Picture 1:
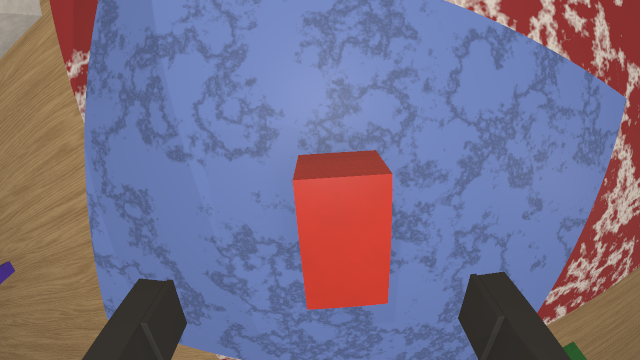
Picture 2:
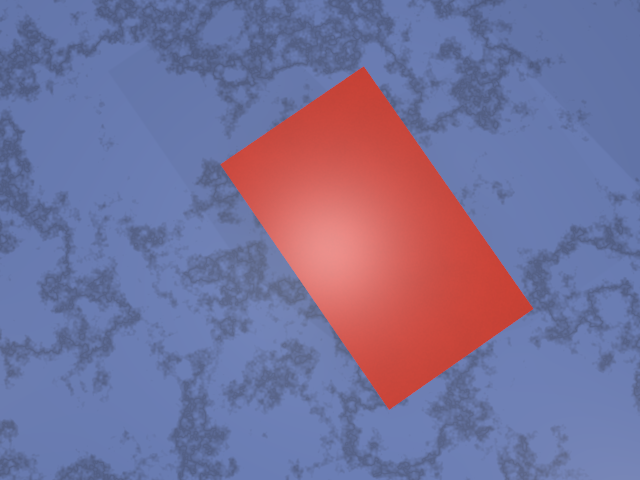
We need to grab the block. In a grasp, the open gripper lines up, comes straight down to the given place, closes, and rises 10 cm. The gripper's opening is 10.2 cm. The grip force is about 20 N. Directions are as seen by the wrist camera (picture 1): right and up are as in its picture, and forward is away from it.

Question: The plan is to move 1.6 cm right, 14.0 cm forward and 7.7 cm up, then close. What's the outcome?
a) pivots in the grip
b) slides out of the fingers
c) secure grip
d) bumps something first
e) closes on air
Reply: e

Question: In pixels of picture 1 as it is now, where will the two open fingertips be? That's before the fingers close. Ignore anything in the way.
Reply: (275, 136) and (406, 135)
